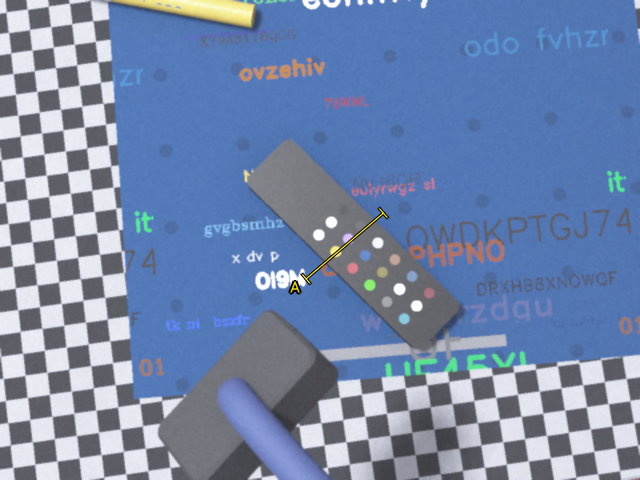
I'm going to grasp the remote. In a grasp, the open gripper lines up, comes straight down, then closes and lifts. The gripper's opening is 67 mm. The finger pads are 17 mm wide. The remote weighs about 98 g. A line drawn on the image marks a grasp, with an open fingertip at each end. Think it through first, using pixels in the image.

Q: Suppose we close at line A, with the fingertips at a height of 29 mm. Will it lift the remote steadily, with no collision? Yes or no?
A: Open fingertips: (306, 278) and (383, 213)
Way in: clear.
Between the pads: nothing. They close 12 mm short of it.
Answer: No
